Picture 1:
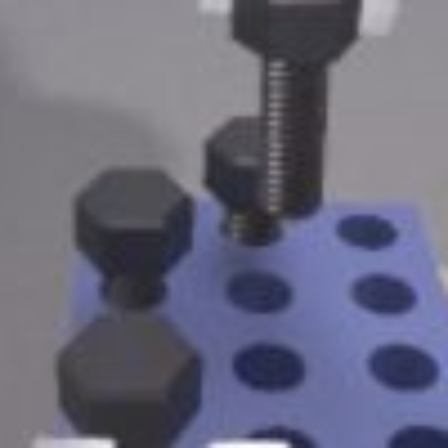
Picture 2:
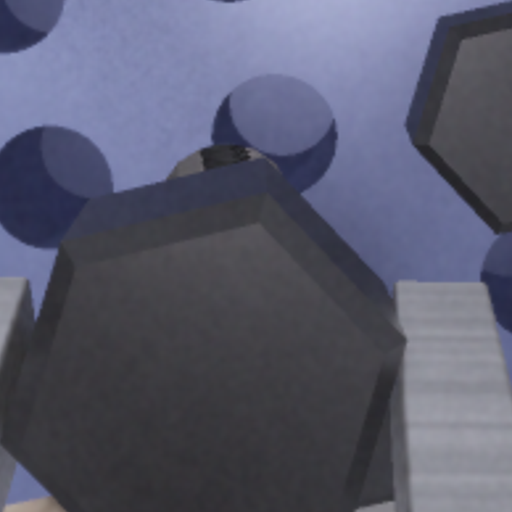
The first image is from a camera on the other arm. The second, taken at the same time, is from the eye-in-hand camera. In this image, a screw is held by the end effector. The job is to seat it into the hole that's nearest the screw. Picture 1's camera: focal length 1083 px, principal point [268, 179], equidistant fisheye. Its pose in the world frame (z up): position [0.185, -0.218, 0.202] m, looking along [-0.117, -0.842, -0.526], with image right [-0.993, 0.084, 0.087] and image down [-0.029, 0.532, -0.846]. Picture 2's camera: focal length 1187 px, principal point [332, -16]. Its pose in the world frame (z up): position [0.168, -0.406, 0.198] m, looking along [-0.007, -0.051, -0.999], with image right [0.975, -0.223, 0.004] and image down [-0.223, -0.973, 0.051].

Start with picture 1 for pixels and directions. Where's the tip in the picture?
[290, 204]
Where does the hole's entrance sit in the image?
[260, 292]
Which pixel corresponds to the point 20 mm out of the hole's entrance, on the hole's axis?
[266, 227]
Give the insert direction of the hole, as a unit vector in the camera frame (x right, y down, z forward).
[-0.09, 0.85, 0.53]
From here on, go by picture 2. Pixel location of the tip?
[225, 207]
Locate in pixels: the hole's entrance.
[274, 136]
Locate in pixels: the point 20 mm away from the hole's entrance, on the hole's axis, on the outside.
[267, 165]
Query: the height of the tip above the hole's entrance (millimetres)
25.0
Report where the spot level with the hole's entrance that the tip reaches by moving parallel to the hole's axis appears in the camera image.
[240, 164]
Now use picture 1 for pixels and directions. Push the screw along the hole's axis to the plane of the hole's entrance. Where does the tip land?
[280, 286]
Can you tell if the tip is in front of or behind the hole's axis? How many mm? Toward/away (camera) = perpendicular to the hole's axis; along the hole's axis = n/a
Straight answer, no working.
3.6 mm behind
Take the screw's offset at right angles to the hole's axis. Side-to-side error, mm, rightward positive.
5.0 mm
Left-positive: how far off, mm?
-5.0 mm
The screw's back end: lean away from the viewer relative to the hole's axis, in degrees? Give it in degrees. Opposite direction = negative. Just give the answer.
-1.1
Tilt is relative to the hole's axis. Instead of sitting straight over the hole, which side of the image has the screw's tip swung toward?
Right
